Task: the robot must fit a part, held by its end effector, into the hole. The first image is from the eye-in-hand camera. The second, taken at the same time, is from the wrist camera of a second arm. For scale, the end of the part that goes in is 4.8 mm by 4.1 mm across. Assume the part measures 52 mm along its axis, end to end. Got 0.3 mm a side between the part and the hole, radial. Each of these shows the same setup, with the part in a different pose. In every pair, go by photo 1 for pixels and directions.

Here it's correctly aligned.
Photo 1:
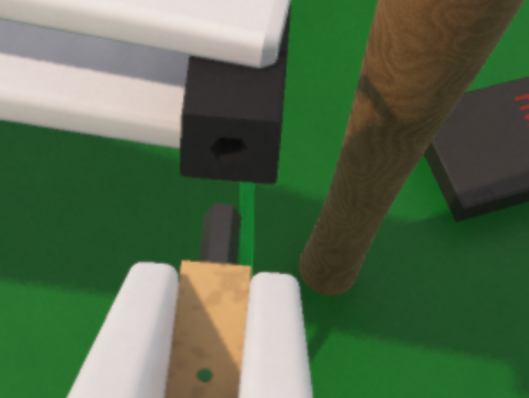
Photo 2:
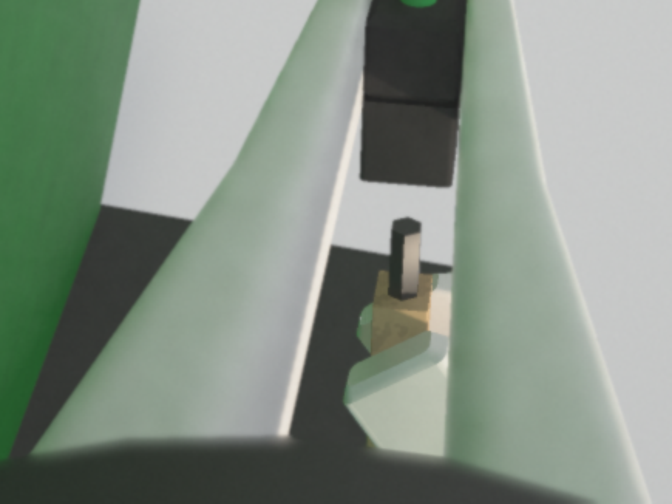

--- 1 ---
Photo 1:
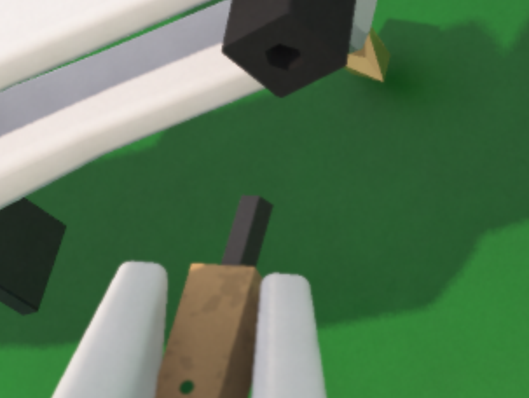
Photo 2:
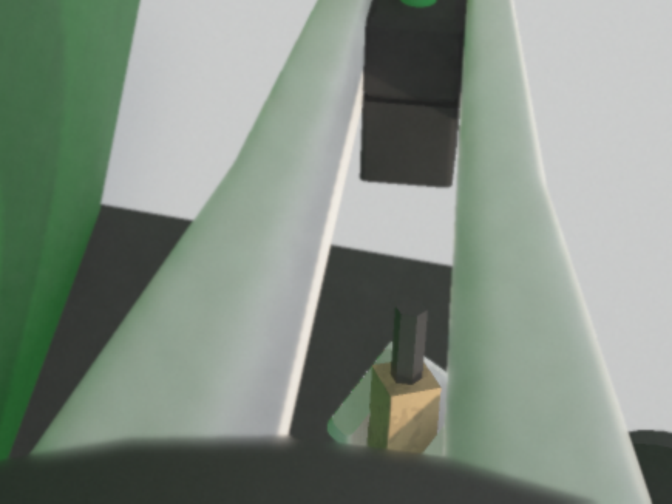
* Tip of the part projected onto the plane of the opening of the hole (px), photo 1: (283, 49)
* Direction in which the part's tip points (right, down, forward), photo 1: [0.23, -0.86, 0.46]

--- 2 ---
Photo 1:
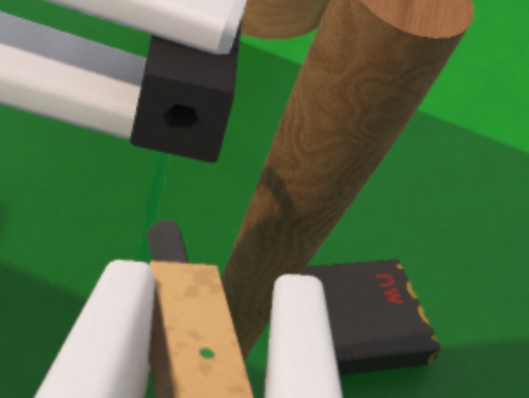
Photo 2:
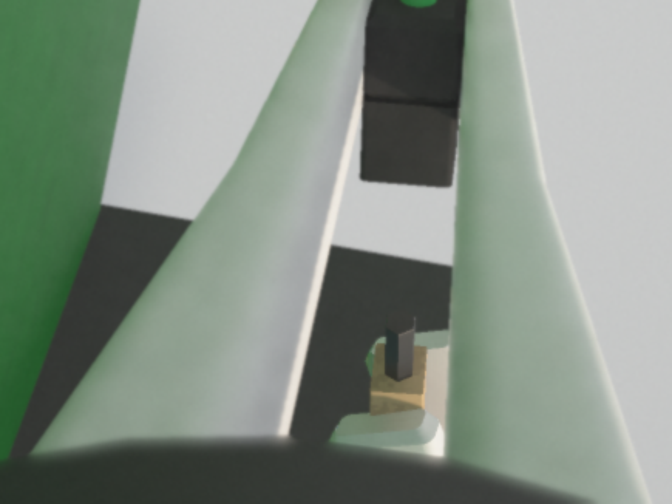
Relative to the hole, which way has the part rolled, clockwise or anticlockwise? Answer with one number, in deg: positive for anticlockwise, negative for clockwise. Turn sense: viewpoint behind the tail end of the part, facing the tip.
-1
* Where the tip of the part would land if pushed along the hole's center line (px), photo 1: (181, 120)
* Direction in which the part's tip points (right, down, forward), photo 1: [-0.22, -0.61, 0.76]

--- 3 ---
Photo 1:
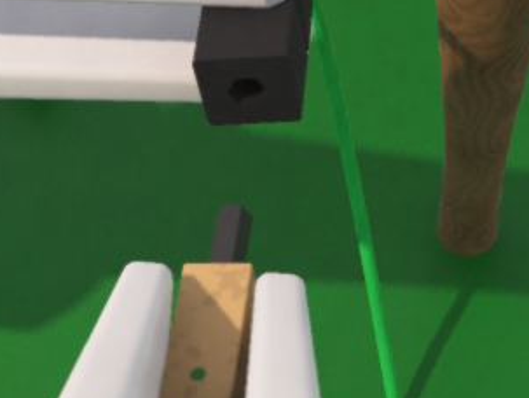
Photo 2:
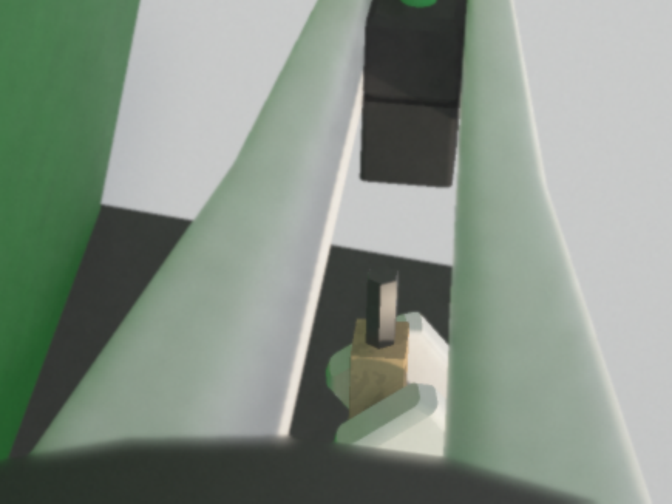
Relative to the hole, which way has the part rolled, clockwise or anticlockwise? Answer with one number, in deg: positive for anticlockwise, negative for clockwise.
-1
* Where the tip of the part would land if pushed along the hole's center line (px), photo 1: (249, 107)
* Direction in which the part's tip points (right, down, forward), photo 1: [0.10, -0.76, 0.64]
